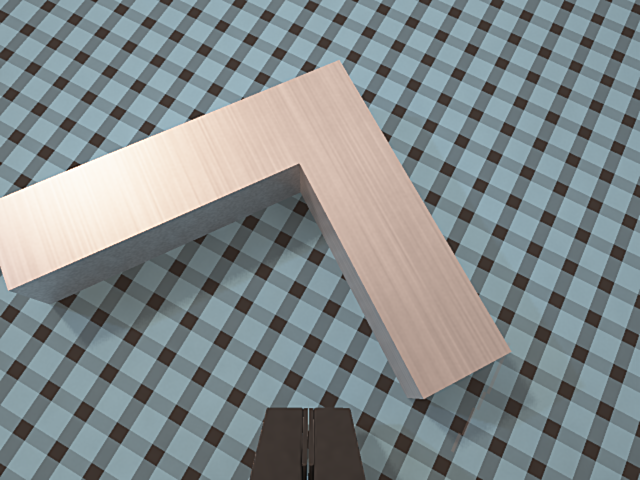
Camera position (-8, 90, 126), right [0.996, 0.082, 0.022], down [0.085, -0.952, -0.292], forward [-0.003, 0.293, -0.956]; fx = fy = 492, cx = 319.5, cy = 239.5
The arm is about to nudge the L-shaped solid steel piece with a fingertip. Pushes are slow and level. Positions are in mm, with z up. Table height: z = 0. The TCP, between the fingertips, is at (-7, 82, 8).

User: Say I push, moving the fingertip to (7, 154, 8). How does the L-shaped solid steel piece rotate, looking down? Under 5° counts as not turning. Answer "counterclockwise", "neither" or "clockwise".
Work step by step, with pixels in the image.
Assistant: The push goes from (308, 427) to (384, 147).
In the image, it goes mostly up.
The center of mass is at (271, 212).
The push's line passes right of the center of mass.
Pushing up, right of the center of mass, turns it counterclockwise.
Answer: counterclockwise
